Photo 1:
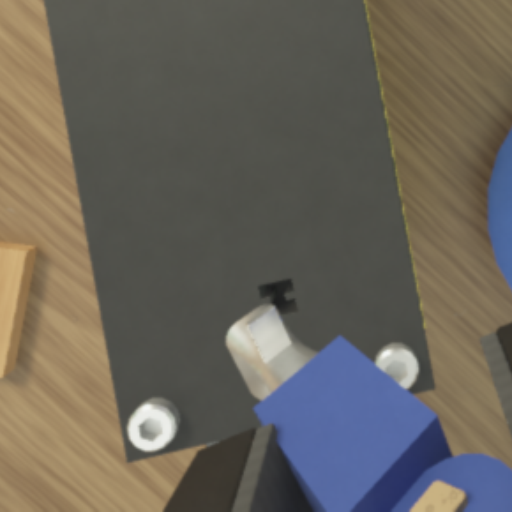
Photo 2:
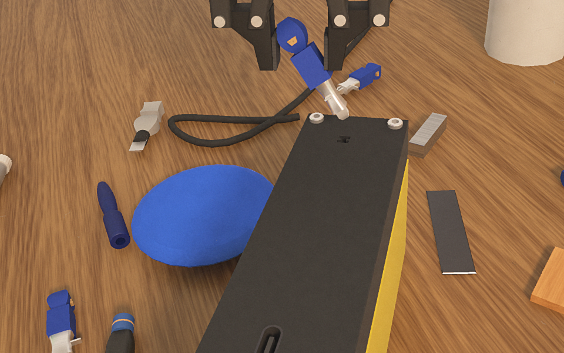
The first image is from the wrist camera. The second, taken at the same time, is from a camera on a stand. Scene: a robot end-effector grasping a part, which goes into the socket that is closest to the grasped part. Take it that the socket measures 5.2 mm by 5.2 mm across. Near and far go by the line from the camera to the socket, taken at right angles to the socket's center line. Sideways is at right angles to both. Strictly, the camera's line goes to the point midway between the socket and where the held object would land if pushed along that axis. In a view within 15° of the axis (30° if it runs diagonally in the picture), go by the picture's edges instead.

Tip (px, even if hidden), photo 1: [250, 335]
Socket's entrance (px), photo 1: [278, 298]
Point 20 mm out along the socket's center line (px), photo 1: [244, 365]
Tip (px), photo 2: [345, 117]
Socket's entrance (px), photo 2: [343, 139]
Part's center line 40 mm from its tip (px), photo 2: [295, 39]
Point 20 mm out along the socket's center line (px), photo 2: [341, 100]
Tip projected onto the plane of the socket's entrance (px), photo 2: [346, 139]
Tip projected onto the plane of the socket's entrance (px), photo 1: [268, 300]

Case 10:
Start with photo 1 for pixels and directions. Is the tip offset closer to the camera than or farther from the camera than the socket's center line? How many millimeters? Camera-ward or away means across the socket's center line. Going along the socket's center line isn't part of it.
Farther, 1 mm

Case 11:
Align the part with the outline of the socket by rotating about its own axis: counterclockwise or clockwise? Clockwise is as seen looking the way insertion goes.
Clockwise

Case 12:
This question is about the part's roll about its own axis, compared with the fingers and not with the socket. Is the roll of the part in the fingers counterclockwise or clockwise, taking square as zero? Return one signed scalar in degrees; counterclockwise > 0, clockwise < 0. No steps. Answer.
-3.2

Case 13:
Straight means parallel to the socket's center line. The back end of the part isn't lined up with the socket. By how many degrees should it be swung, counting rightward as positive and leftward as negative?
-31.9°

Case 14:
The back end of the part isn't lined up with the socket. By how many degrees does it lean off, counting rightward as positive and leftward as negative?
+31.9°

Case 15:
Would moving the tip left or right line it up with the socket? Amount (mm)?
Right, 1 mm

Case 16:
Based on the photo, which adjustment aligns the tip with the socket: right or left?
Right

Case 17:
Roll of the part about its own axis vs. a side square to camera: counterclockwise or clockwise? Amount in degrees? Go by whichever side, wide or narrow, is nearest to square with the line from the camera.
Clockwise, 11.5°

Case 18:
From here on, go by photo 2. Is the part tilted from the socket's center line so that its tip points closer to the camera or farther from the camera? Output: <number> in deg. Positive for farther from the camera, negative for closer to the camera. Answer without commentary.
-19.0
